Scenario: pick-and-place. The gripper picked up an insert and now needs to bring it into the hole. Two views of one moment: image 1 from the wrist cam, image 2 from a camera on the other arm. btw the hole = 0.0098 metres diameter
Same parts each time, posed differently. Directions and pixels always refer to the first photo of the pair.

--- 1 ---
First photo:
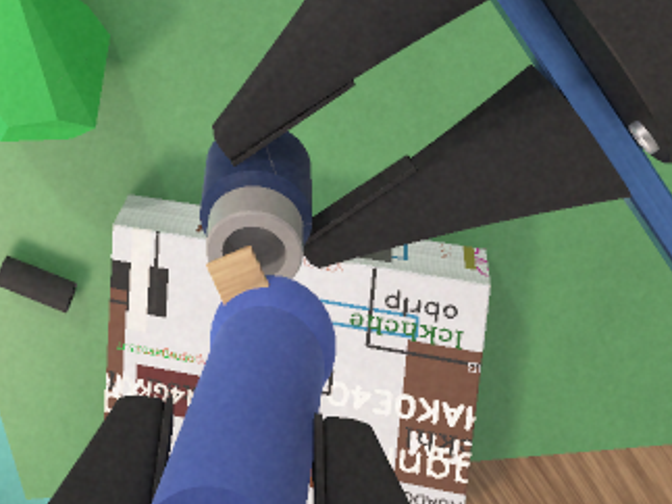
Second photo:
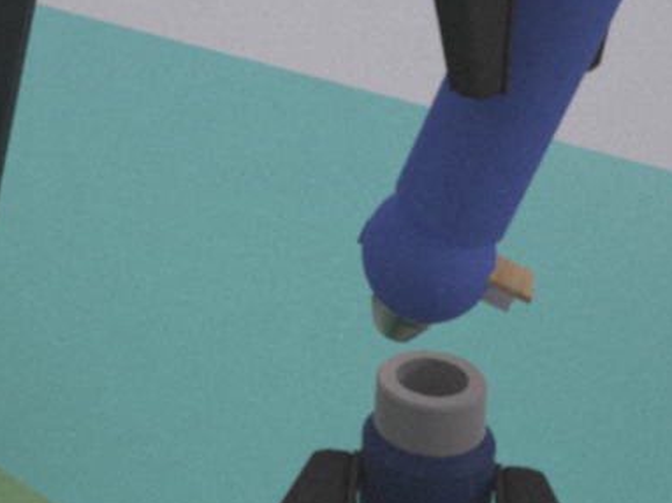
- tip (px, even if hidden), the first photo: [281, 308]

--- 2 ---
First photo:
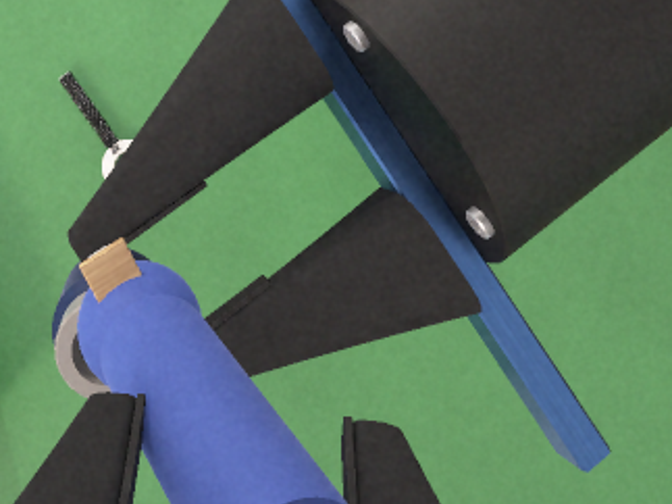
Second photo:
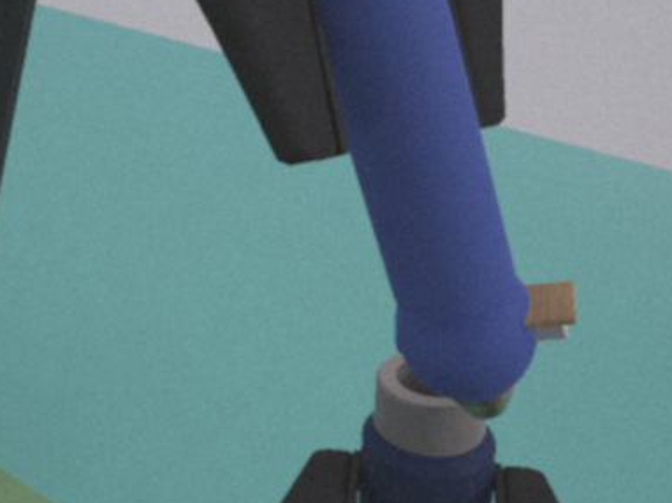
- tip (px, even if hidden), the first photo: [115, 289]

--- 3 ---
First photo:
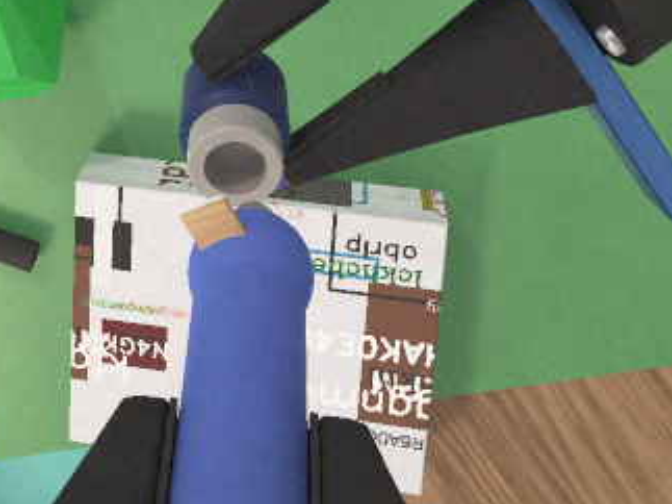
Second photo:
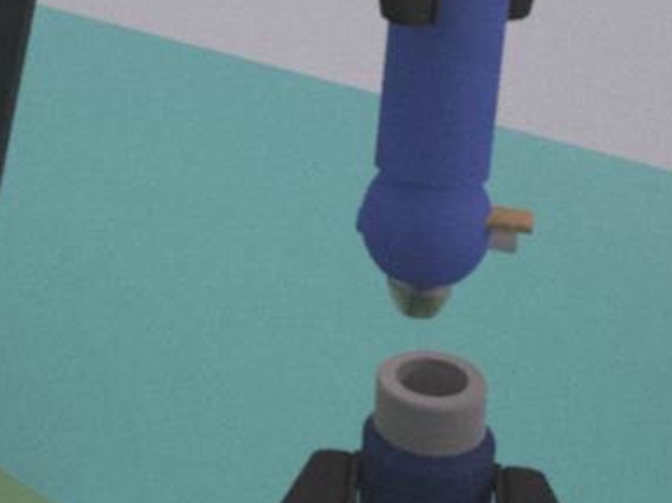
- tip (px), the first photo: [253, 217]
